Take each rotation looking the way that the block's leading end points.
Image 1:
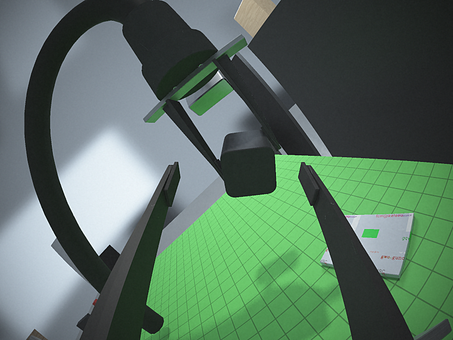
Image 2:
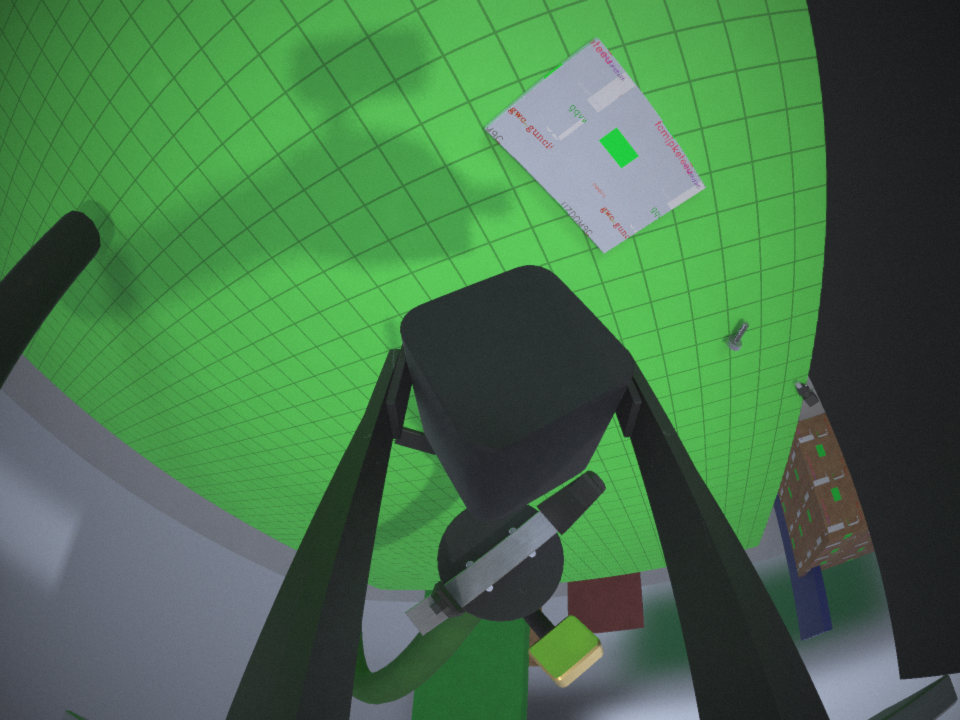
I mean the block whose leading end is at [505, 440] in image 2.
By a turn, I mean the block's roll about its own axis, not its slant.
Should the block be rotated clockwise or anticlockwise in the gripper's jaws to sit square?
Clockwise
